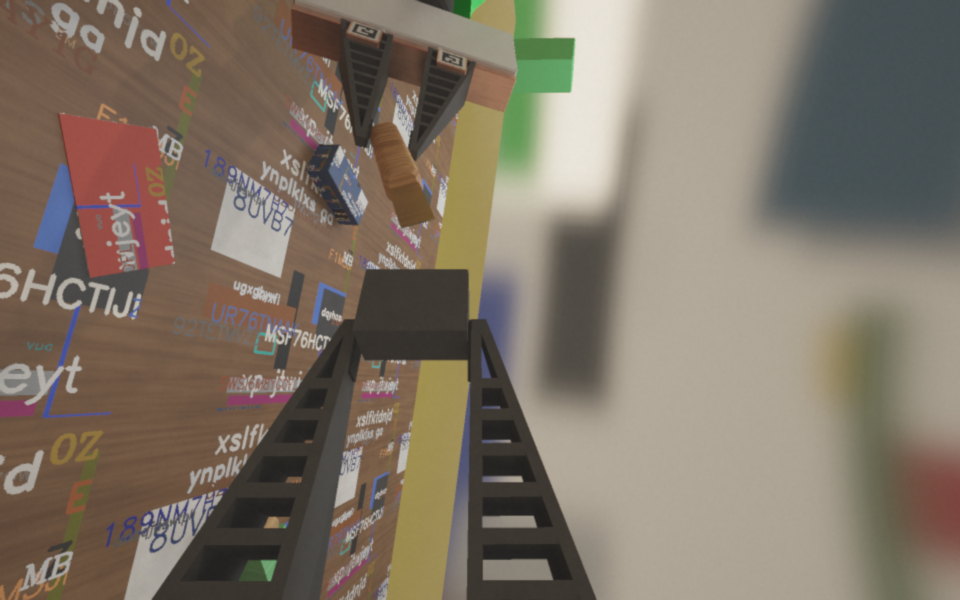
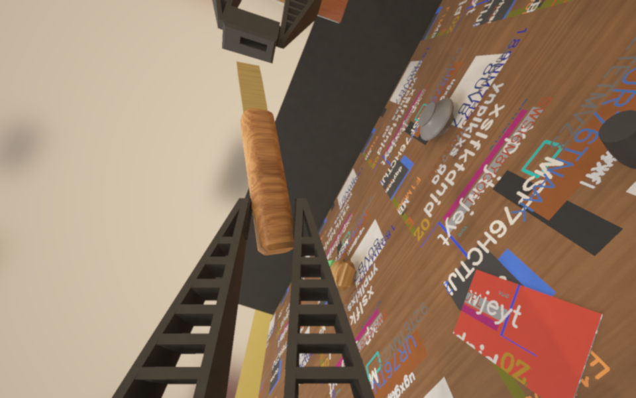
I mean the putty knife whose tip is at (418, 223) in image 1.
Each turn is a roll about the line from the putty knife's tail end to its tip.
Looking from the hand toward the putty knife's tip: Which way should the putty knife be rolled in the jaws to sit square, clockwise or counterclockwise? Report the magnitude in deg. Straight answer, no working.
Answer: counterclockwise, 25°
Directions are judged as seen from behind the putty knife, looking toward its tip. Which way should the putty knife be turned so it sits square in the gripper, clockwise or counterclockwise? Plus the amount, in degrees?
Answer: counterclockwise, 25°
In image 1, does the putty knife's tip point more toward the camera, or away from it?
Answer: toward
